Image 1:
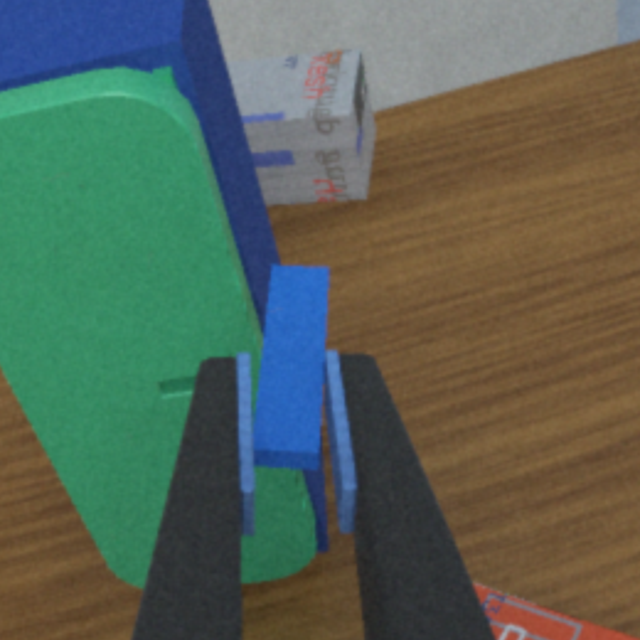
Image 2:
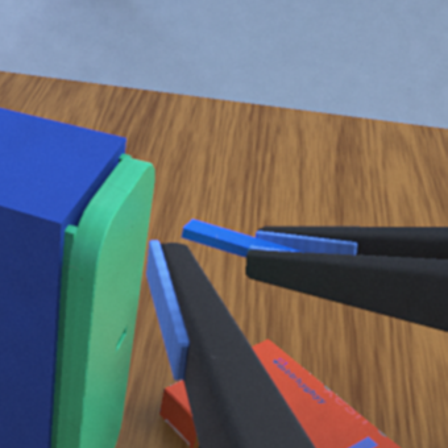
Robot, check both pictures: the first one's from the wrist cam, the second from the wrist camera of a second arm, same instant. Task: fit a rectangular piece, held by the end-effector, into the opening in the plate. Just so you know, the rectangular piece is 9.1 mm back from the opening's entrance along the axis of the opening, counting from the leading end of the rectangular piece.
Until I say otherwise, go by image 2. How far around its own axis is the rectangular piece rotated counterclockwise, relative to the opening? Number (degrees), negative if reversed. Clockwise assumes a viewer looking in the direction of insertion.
-12
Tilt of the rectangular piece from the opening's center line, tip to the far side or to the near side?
far side
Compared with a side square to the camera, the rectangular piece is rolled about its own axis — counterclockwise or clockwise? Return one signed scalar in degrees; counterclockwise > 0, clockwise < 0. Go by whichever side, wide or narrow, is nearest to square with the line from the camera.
24
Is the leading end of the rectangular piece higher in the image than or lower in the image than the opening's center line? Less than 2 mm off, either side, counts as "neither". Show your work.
Tip at (186, 228), opening at (121, 338)
Gap along the axis ≈ 9.1 mm
Pushed straight in, it lands at (158, 220)
Its miss has a component of 123.8 px toward the top of the picture
Scale that way ≈ 3.14 px/mm
Offset = 123.8 / 3.14 = 39.4 mm
So: higher
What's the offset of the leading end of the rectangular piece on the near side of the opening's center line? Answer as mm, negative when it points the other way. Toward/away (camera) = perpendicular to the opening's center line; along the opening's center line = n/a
-1.2
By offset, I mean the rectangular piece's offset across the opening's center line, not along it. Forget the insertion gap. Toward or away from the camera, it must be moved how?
Toward the camera
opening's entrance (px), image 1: (183, 386)
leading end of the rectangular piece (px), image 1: (300, 275)
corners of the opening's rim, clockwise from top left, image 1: (157, 383), (205, 376), (210, 389), (162, 396)
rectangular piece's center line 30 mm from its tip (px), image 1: (288, 419)
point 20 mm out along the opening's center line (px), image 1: (179, 472)
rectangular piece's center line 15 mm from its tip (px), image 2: (234, 242)
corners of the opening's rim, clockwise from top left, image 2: (127, 325), (125, 334), (116, 351), (117, 343)
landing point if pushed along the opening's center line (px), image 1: (297, 237)
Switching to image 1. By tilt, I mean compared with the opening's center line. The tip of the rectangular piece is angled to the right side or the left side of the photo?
It is angled to the right side.
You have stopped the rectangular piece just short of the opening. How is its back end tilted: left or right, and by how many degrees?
Left, 5°
